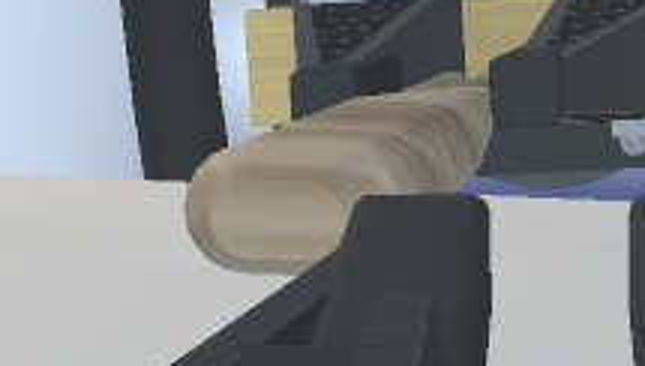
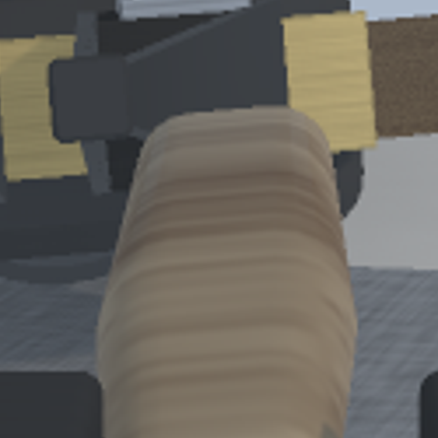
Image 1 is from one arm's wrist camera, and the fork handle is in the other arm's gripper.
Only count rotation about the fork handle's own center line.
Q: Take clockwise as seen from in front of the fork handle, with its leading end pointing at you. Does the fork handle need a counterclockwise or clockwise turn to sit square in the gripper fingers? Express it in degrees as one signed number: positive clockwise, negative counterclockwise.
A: -5
